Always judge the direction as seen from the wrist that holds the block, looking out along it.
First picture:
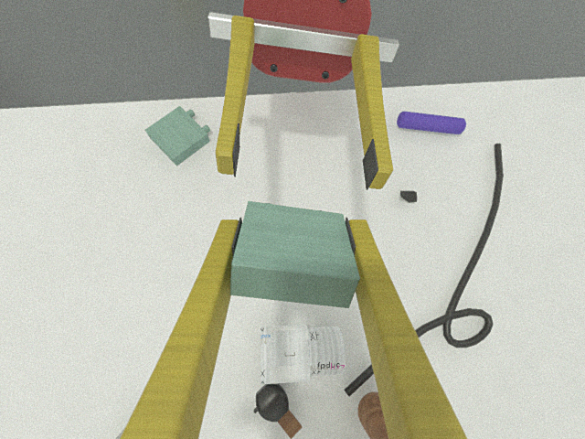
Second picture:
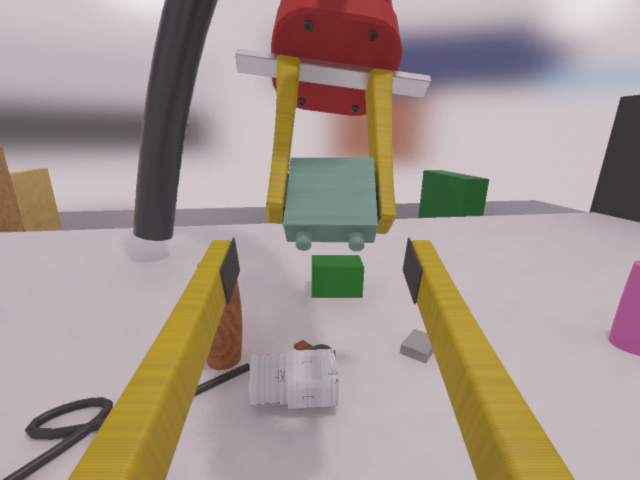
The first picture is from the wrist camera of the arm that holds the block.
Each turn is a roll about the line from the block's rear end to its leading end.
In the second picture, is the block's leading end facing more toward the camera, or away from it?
toward
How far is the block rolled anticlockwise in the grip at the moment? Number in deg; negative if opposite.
-9.0
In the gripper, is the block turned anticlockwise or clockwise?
clockwise
